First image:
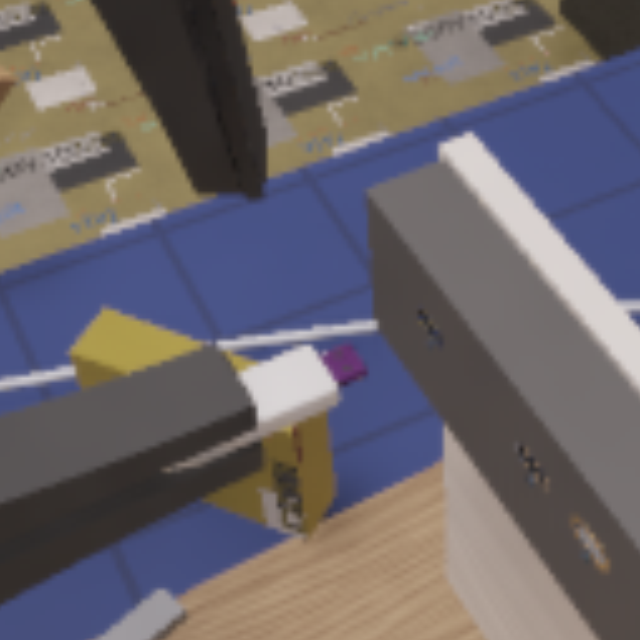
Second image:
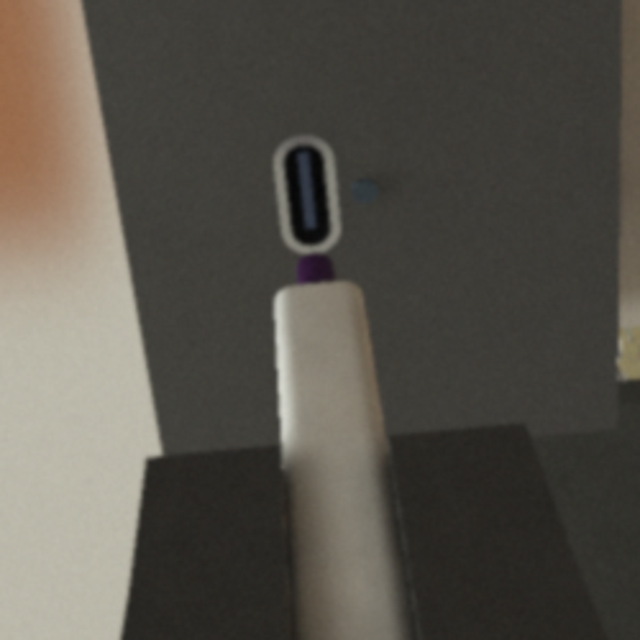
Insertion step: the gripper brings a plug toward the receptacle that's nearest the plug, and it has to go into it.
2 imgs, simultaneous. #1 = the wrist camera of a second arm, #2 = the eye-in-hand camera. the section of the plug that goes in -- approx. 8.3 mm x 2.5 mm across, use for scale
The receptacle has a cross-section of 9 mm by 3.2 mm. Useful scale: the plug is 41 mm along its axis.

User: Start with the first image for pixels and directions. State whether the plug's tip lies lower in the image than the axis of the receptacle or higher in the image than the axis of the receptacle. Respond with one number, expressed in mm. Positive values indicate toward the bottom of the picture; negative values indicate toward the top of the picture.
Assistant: 0.0
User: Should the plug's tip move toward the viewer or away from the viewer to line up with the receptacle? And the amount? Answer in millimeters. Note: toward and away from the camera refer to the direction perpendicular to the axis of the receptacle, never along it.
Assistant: 0.0 mm
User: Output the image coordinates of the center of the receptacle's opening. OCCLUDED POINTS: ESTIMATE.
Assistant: (430, 327)
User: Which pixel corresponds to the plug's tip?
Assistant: (358, 358)
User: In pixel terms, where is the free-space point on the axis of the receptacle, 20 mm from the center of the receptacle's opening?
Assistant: (335, 368)
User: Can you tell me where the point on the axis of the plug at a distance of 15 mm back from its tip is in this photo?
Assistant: (285, 390)
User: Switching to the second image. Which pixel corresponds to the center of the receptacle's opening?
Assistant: (307, 195)
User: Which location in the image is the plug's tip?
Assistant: (319, 303)
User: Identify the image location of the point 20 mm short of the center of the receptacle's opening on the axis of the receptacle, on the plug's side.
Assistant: (323, 344)
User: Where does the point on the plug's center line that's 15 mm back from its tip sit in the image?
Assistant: (334, 448)
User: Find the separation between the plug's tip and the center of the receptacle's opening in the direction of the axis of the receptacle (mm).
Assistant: 15.2
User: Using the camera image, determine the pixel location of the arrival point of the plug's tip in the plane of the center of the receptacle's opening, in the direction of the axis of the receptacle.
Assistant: (307, 195)
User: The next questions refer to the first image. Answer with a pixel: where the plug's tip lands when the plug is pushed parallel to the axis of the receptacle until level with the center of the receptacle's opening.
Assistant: (430, 328)
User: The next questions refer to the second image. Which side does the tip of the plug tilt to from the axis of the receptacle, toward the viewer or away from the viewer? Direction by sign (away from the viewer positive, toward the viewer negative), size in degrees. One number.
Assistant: 0
